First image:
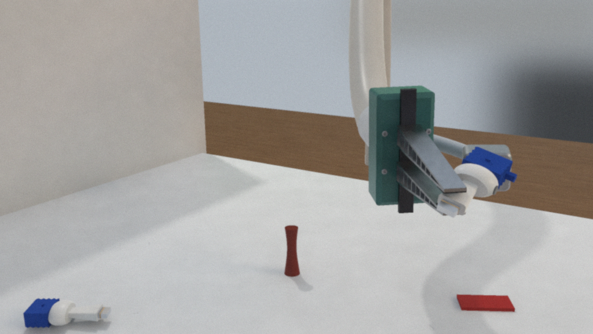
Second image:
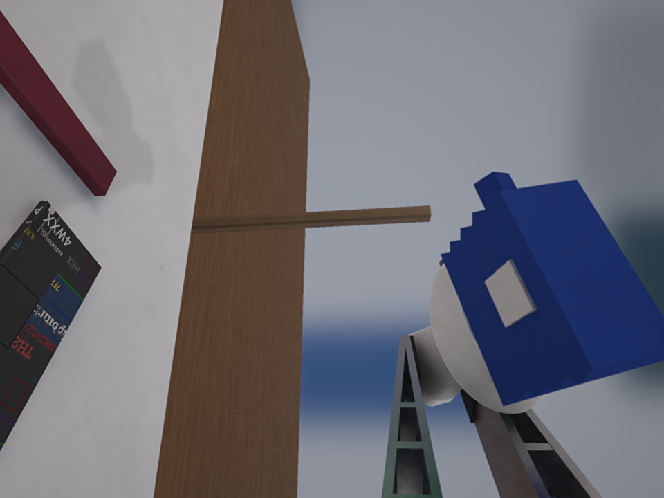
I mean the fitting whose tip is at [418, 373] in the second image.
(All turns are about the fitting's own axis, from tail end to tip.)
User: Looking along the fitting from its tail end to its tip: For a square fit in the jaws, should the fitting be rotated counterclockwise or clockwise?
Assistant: clockwise
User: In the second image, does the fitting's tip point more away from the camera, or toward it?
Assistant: away
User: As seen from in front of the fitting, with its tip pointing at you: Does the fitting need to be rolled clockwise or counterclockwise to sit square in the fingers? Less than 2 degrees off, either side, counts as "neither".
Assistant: counterclockwise
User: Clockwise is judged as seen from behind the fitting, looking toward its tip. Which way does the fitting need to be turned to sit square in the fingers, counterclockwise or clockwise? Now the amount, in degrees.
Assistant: clockwise, 15.5 degrees
